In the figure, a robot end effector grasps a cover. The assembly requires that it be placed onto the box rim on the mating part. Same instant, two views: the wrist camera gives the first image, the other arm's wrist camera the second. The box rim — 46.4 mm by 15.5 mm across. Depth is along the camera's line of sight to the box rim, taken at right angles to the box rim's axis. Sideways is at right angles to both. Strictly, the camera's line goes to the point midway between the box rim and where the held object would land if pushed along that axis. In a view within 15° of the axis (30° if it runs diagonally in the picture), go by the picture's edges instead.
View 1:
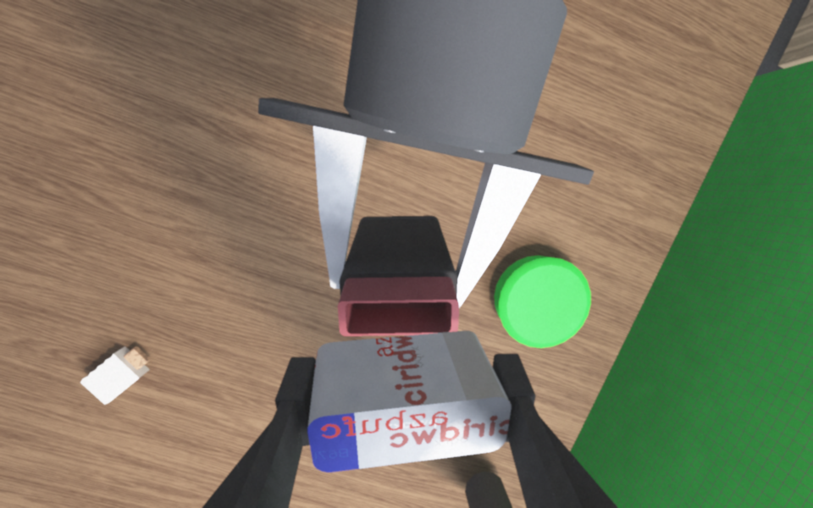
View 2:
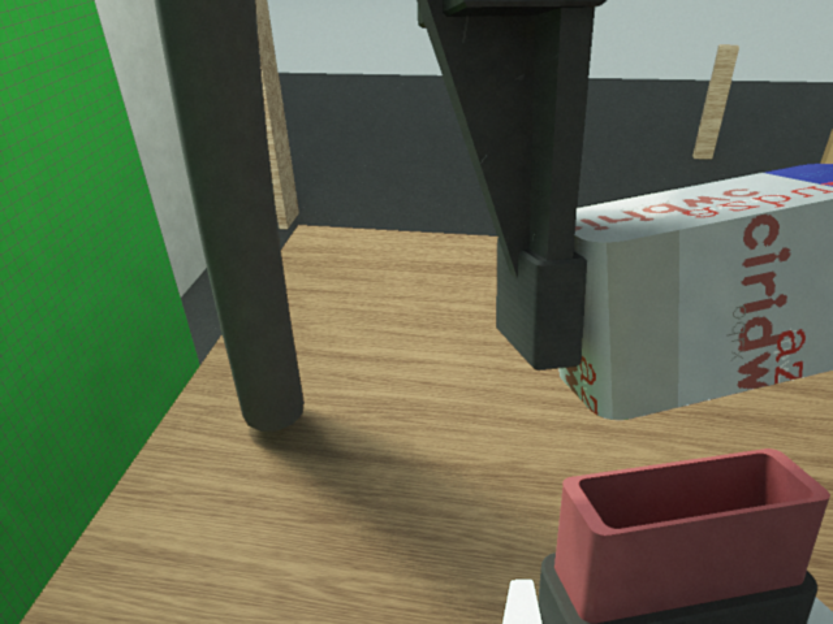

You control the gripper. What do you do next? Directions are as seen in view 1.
Swing the cover's tail end 7 degrees left and 4 degrees to the near side, pivoting on its leading end. Then guide it straight on.
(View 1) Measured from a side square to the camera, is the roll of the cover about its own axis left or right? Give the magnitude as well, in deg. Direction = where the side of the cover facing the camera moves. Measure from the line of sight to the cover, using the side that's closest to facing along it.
7 degrees right
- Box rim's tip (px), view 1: (398, 318)
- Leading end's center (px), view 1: (399, 361)
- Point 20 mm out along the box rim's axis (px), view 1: (398, 349)
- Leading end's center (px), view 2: (718, 362)
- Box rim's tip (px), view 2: (694, 488)
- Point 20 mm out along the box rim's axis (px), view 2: (713, 394)
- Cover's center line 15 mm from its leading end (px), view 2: (721, 278)
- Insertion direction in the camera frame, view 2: [0.01, 0.91, 0.41]
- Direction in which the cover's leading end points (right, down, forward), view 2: [0.14, 0.92, 0.37]
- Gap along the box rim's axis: 26.3 mm
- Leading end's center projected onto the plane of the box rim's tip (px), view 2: (692, 488)
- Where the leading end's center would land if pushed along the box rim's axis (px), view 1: (399, 318)
